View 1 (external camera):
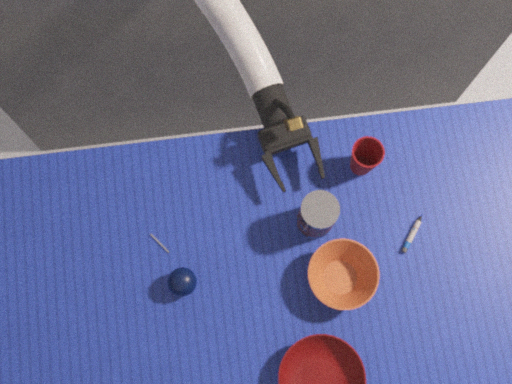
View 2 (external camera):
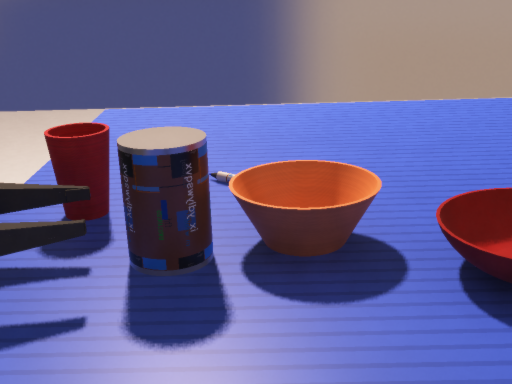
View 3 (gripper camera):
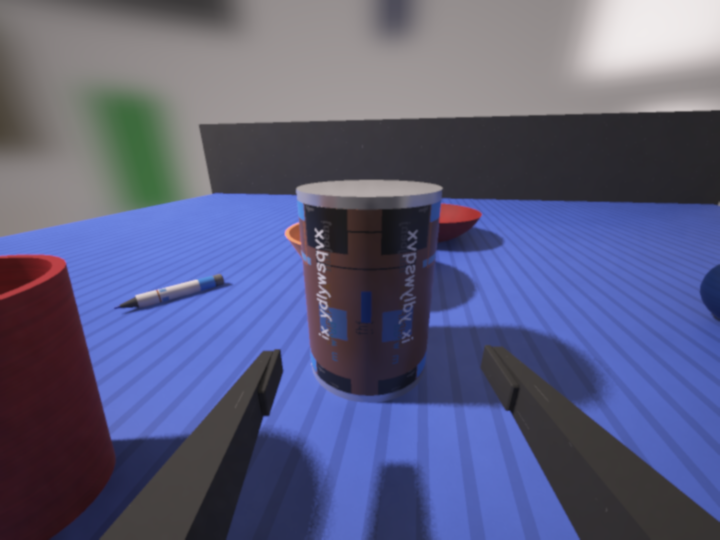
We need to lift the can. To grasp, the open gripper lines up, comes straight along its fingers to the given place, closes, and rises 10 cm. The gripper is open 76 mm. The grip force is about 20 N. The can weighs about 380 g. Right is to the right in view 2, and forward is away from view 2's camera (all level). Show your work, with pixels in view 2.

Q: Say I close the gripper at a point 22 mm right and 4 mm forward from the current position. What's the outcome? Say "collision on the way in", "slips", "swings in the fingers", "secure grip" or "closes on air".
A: Open fingertips: [114, 191] and [114, 222]
Their height above the table: 54 mm
Way in: clear.
Between the pads: nothing. They close 7 mm short of it.
Answer: closes on air
